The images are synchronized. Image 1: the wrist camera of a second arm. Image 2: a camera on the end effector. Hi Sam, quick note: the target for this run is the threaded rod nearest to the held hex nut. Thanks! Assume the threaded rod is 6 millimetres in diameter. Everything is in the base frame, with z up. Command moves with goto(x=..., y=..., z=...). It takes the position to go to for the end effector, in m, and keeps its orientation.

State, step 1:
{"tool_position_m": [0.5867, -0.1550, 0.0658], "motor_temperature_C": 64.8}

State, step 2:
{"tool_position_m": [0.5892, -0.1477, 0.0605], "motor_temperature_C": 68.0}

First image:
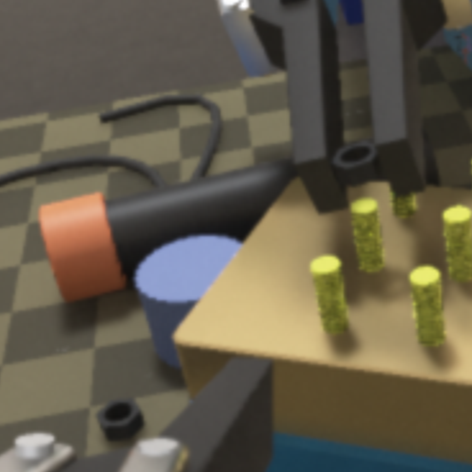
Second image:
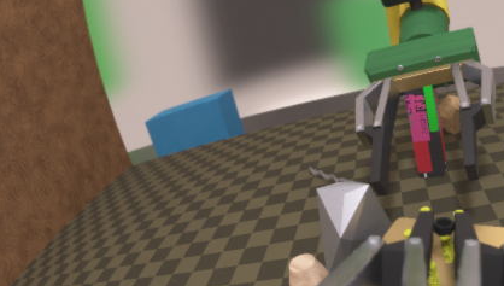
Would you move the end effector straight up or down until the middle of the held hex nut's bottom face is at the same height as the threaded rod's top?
goto(x=0.5892, y=-0.1477, z=0.0546)
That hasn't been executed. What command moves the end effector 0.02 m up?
goto(x=0.5892, y=-0.1477, z=0.0805)
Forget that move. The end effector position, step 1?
[0.5867, -0.1550, 0.0658]
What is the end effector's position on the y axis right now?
-0.1477 m
